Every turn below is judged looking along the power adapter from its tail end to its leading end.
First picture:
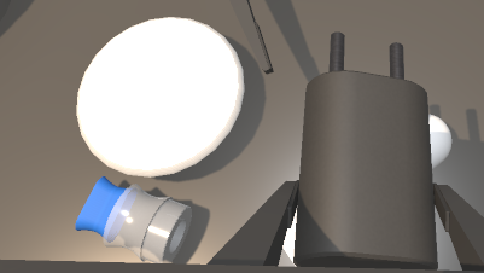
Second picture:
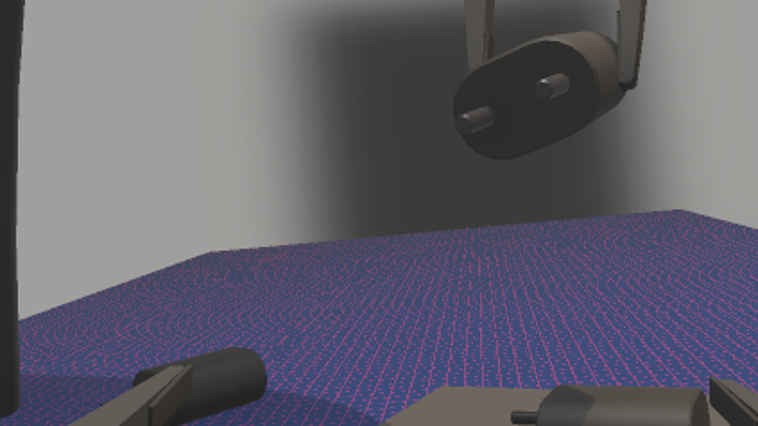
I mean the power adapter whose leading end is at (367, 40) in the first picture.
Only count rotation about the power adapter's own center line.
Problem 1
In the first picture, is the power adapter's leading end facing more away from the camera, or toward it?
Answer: Away
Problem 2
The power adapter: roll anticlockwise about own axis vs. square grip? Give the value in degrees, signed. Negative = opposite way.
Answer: -16.6
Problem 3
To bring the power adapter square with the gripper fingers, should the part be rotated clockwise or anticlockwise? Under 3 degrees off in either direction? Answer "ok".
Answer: Anticlockwise
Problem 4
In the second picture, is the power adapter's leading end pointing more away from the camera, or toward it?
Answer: Toward
